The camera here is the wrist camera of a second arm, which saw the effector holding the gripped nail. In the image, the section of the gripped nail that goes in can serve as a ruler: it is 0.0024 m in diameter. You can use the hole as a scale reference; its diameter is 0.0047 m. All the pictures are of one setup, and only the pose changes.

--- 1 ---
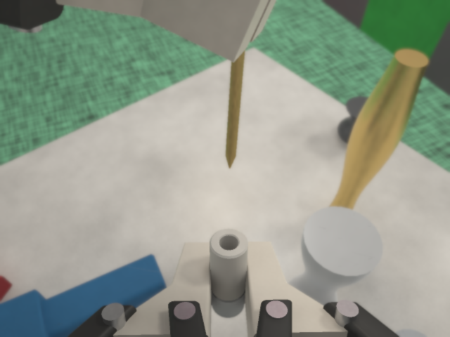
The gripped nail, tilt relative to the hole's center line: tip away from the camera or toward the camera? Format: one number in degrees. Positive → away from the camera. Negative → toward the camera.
1.3

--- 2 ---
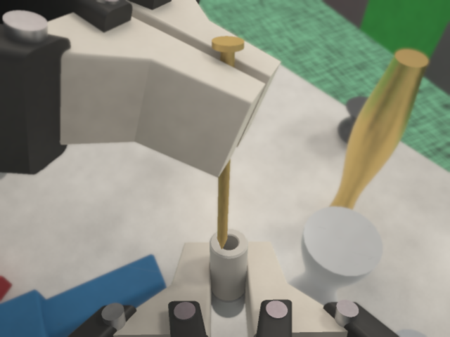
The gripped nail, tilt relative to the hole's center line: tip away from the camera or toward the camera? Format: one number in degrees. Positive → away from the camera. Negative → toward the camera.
-1.5

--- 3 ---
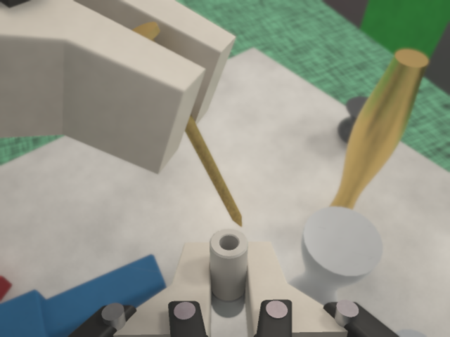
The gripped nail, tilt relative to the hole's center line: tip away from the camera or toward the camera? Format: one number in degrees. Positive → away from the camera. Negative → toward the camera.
6.6

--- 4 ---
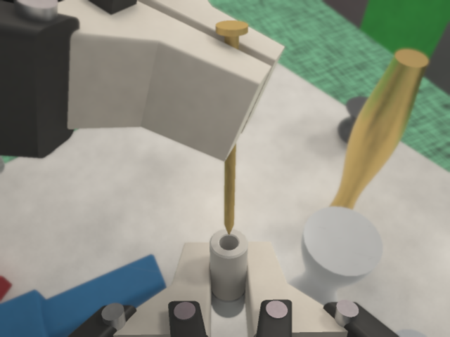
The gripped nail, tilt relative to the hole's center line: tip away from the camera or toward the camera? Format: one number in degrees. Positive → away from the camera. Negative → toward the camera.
0.0
